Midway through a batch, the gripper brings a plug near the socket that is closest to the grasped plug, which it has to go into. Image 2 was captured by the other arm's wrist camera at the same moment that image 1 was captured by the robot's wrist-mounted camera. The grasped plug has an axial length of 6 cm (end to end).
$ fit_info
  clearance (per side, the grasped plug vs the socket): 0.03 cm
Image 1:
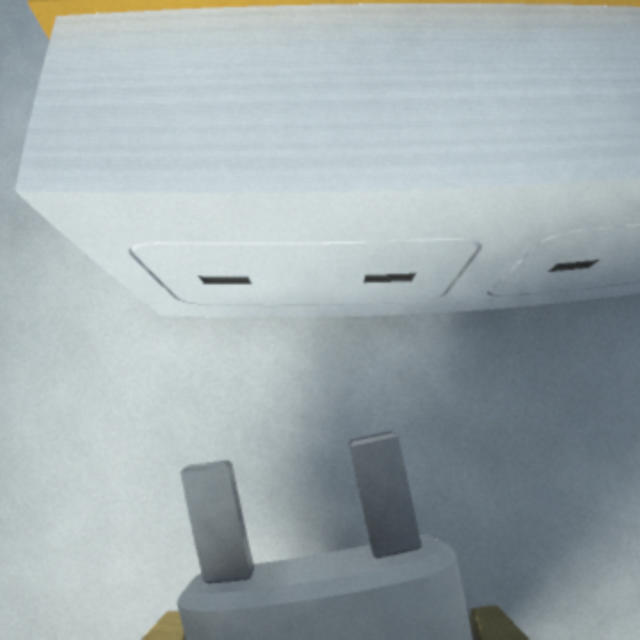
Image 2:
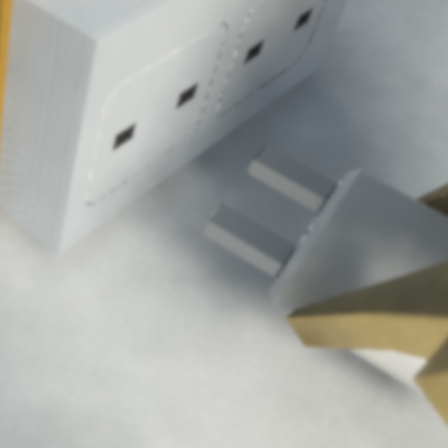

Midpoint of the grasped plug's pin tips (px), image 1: [288, 452]
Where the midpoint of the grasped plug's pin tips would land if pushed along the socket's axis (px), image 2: [146, 130]
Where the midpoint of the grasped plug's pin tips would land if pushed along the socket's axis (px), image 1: [288, 285]
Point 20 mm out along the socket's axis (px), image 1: [308, 429]
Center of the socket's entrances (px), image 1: [307, 280]
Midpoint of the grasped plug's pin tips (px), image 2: [233, 186]
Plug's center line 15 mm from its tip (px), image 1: [310, 556]
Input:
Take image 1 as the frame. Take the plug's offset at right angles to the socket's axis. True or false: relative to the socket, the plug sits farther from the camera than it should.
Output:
True
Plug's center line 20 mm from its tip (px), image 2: [324, 238]
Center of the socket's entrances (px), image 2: [156, 115]
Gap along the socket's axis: 23.0 mm
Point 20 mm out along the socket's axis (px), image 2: [232, 163]
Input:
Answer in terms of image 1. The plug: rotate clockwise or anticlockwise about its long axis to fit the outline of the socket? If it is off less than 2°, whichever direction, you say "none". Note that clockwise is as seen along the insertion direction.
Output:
none
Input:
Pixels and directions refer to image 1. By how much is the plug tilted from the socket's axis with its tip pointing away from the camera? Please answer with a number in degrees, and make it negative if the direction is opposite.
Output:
-5.6
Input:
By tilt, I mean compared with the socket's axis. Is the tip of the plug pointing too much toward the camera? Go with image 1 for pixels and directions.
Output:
Yes
